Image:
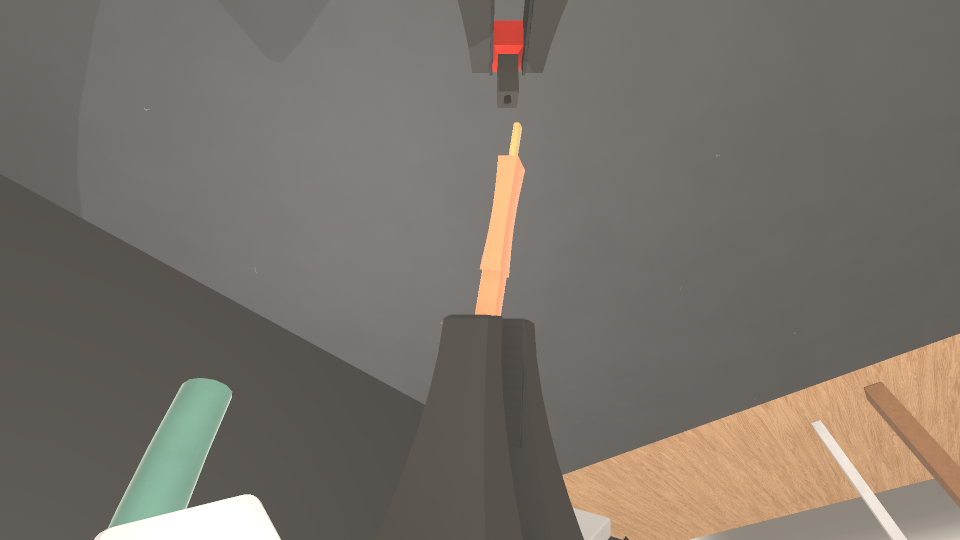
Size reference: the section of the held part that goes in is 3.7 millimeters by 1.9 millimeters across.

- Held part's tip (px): [517, 125]
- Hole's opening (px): [507, 99]
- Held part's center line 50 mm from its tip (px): [489, 304]
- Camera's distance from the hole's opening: 12.8 cm
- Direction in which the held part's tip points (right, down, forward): [0.16, -0.97, 0.19]
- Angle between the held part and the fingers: 7 degrees
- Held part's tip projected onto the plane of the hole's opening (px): [517, 92]
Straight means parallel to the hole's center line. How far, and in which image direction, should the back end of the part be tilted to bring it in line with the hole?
9° to the right
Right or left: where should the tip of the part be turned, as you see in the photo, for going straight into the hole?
left
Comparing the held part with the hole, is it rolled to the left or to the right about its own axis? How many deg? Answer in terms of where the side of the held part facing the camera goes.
Hard to tell from this view: probably between 23 degrees left and 6 degrees right. I'd look again from closer, or from another side.
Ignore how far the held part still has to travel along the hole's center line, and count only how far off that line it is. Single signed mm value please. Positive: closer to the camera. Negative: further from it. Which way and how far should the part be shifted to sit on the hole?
-3
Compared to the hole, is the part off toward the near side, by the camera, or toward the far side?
Toward the near side, 3 mm.
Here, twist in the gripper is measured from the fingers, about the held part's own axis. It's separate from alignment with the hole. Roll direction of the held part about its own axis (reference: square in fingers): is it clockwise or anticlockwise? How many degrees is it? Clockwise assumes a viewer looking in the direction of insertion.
Unclear from this view: probably between 40 degrees clockwise and 11 degrees clockwise. I'd look again from closer, or from another side.
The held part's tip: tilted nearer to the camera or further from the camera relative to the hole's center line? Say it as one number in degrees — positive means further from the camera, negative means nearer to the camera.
-1
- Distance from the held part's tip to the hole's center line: 4 mm
